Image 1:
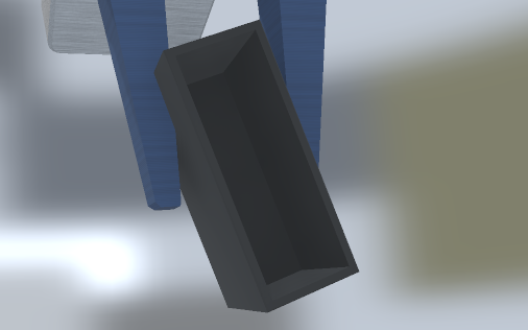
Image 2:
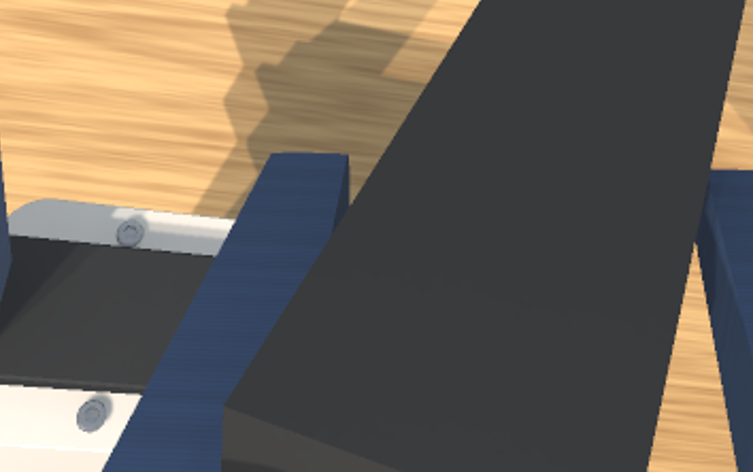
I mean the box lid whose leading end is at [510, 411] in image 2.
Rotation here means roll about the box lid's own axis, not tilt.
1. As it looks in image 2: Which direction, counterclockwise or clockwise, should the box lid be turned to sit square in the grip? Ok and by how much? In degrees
17° counterclockwise
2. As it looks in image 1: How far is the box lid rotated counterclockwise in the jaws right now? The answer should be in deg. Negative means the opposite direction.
+17
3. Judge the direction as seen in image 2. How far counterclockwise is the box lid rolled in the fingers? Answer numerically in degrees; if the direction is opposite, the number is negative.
-17
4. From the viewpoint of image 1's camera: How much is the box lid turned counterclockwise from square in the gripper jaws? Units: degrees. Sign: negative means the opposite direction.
+17
